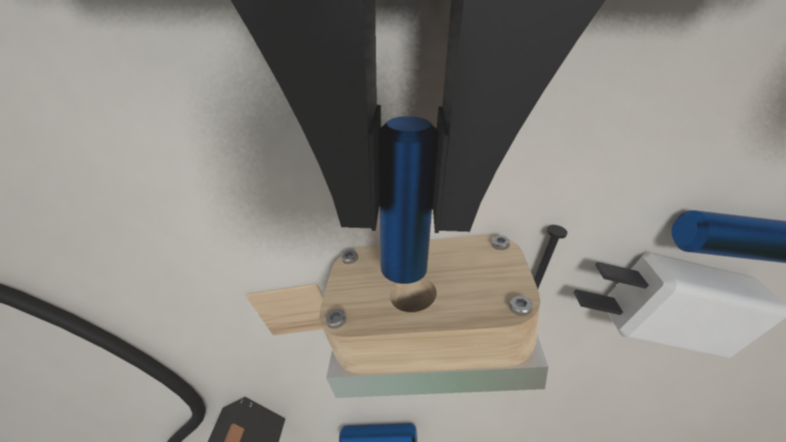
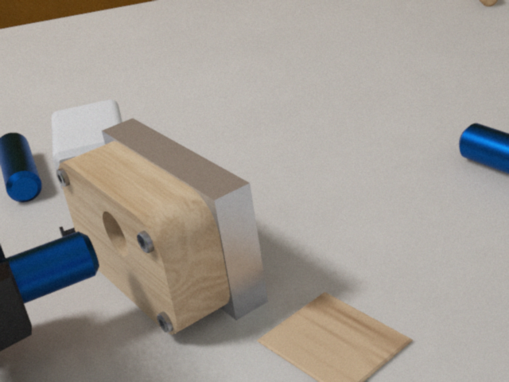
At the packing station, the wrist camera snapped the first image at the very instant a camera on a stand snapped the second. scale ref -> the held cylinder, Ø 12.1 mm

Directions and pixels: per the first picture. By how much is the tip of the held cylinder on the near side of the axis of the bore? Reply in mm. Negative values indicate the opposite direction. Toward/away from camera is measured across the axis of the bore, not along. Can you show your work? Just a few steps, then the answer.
The first picture: tip at (403, 272), bore at (413, 293)
The second picture: tip at (93, 251), bore at (115, 233)
Let g be the gap along the axis, d the offset away from the first picture's camera, and s the offset to the right in the first picture
s ≈ -1.4 mm
In the first picture it looks 5.9 mm out along the axis: 0.69 g + 0.72 d + 0.01 s = 5.9
In the second picture it looks 1.6 mm across the axis (down is positive): 0.91 d - 0.41 s = 1.6
Solving: g = 7.4 mm, d = 1.1 mm
Answer: -1.1
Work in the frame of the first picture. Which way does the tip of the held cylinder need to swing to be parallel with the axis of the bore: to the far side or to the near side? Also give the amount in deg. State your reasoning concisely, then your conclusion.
If it were straight, the held cylinder would be seen about 47° from end-on
It's seen about 47° from end-on
Its rear end leans 47 - 47 = 0°
Answer: 0°
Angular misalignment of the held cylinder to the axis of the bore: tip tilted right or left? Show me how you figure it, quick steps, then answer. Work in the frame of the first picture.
Tip at (403, 272)
30 mm back along its center line: (407, 168)
If it were straight, that would be at (383, 170)
The difference has a component of 23.5 px right
At about 4.68 px/mm, that's 23.5 / 4.68 = 5.0 mm
Its rear end leans asin(5.0 / 30) = 10° that way, so its tip points left
Answer: left
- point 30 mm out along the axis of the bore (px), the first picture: (395, 200)
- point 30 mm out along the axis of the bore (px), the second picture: (5, 286)
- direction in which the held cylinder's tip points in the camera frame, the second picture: [0.88, -0.33, 0.34]
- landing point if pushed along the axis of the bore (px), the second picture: (118, 238)
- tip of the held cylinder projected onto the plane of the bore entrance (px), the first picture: (407, 291)
